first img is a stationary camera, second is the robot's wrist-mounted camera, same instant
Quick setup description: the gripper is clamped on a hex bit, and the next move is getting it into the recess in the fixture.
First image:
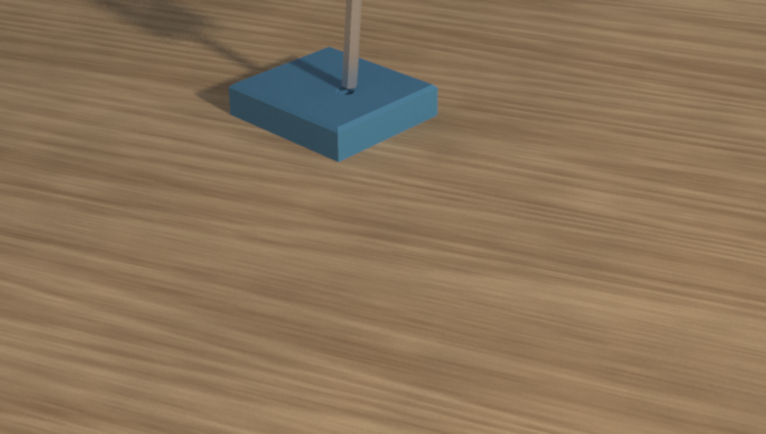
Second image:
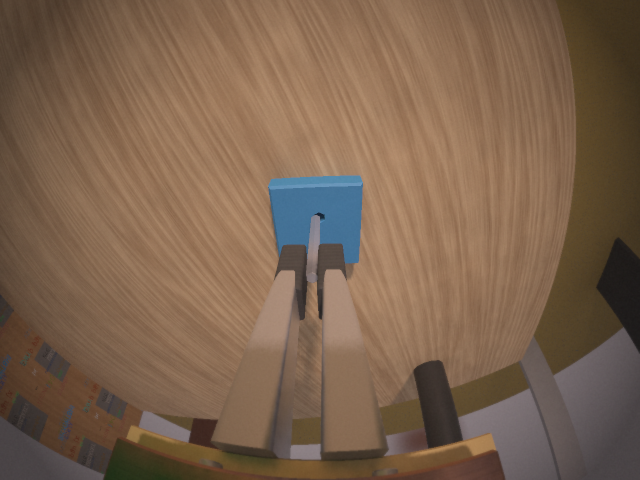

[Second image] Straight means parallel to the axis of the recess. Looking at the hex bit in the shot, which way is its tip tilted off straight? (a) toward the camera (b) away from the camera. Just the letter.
b
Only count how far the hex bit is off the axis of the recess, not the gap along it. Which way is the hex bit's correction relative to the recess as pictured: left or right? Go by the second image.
Right
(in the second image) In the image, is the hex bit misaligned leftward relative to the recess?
Yes
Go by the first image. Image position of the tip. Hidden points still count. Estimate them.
(349, 86)
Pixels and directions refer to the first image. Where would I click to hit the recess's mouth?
(345, 91)
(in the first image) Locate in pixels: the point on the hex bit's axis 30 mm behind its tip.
(353, 15)
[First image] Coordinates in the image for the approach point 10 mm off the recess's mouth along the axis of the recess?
(344, 67)
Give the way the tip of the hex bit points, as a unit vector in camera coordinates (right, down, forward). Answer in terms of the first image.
[-0.06, 0.84, 0.54]
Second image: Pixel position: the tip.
(315, 219)
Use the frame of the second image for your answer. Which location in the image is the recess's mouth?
(319, 217)
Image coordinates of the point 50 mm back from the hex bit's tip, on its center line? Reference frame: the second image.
(312, 267)
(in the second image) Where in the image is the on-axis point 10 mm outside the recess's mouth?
(319, 226)
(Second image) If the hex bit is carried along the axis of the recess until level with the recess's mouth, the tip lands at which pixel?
(315, 217)
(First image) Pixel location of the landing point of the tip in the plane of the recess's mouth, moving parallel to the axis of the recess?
(349, 89)
